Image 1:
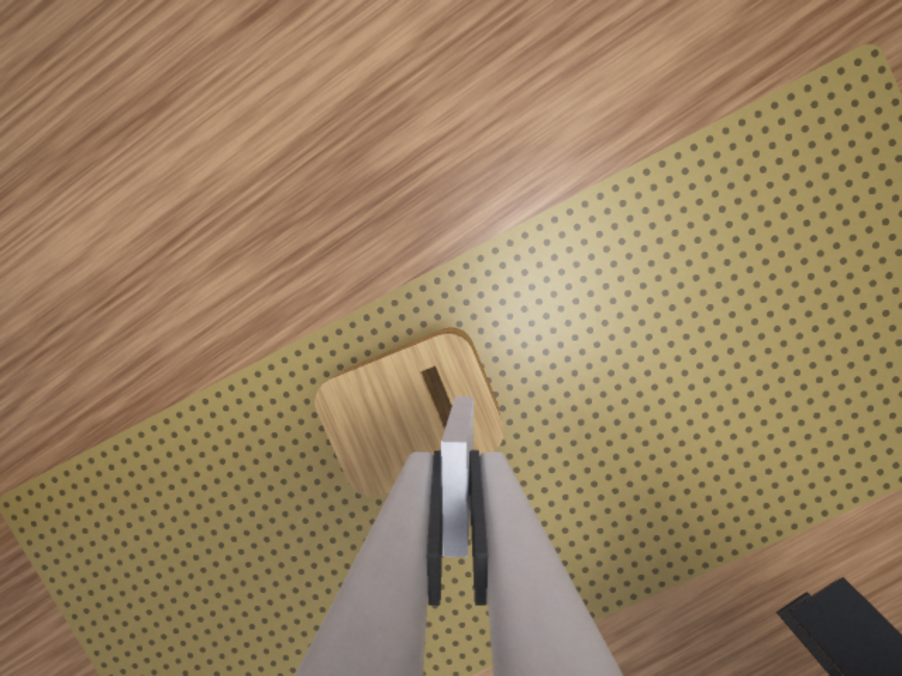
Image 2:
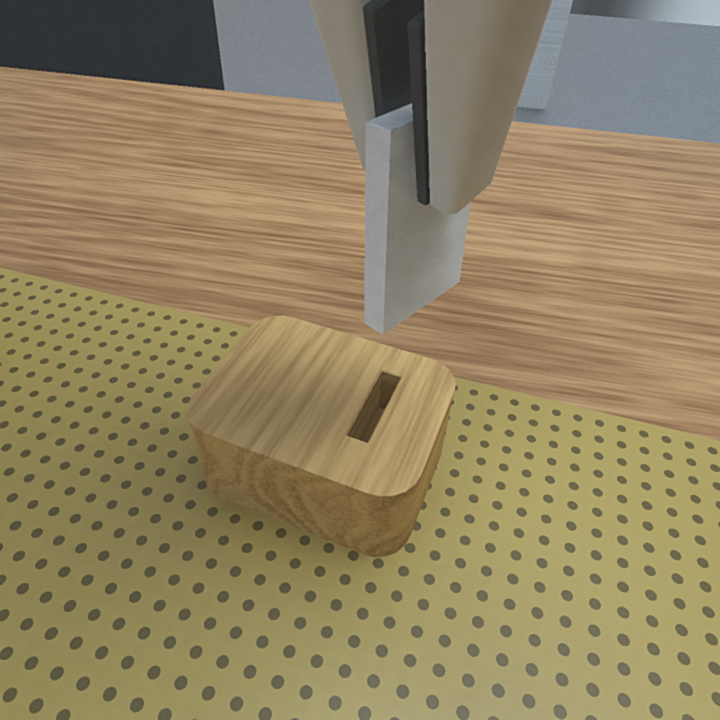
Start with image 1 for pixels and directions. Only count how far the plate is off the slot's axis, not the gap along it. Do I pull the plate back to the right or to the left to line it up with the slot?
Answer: left
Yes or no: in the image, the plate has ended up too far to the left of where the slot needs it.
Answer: No
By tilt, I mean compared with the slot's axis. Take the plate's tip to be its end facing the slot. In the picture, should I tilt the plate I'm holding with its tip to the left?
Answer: Yes
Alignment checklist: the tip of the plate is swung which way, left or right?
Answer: right
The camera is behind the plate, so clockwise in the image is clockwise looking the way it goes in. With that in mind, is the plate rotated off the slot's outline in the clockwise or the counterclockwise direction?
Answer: It's rotated off in the clockwise direction.
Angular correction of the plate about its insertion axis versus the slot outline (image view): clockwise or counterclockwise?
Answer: counterclockwise
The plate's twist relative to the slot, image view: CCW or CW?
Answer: CW
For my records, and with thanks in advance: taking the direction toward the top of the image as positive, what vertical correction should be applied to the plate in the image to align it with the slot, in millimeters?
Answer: +1.6 mm
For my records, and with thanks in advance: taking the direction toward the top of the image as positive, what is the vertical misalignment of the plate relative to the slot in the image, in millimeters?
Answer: -1.6 mm
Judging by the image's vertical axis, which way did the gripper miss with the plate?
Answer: Down
